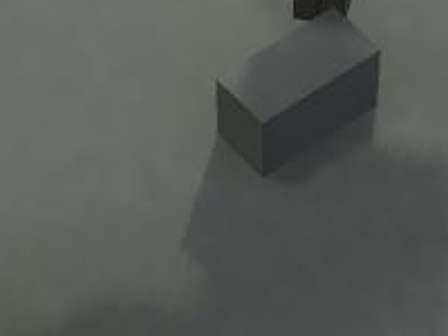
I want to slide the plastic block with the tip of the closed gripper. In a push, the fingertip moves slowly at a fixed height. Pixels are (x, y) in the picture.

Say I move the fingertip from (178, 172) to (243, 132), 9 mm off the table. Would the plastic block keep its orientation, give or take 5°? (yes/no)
yes
